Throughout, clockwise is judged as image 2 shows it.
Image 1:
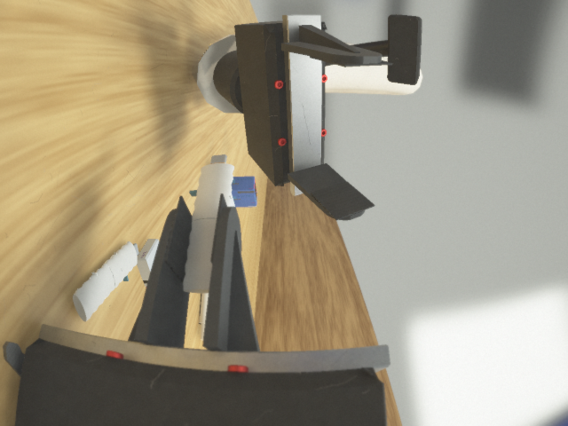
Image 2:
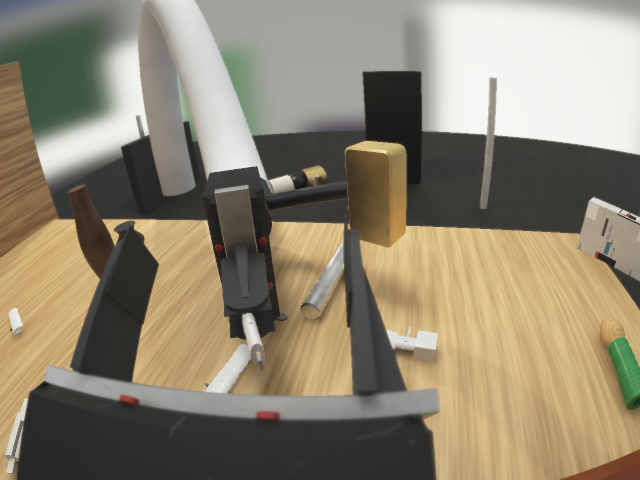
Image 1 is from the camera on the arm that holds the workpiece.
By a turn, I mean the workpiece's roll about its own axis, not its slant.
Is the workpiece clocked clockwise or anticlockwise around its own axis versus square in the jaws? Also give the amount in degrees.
clockwise, 3°

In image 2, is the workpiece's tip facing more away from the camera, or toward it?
toward

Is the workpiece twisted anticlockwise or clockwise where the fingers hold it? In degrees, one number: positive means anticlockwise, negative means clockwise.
-3
